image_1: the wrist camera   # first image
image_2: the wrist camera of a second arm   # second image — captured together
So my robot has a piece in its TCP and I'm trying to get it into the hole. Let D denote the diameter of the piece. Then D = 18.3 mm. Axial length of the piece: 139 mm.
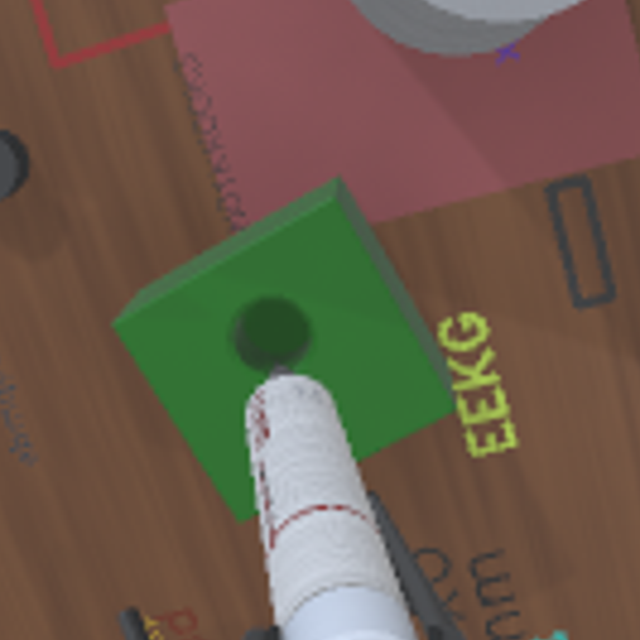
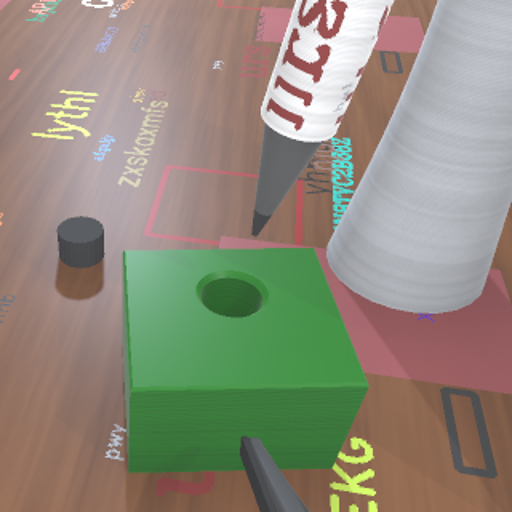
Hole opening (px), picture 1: [271, 339]
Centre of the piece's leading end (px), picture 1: [278, 366]
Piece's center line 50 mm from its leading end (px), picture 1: [297, 445]
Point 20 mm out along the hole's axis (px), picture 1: [263, 362]
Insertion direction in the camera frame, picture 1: [0.00, -0.39, 0.92]
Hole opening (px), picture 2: [232, 293]
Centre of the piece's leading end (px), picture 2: [254, 234]
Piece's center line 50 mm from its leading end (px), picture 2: [324, 51]
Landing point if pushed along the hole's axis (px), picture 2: [242, 297]
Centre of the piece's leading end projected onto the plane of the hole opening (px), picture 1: [285, 341]

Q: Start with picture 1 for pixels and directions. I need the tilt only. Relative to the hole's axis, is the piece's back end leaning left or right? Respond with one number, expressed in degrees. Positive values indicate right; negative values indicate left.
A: 9

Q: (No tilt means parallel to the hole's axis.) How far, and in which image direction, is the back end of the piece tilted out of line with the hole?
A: 9° to the right

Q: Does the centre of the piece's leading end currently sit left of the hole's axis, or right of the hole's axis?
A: Right

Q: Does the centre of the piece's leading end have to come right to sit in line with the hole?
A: No
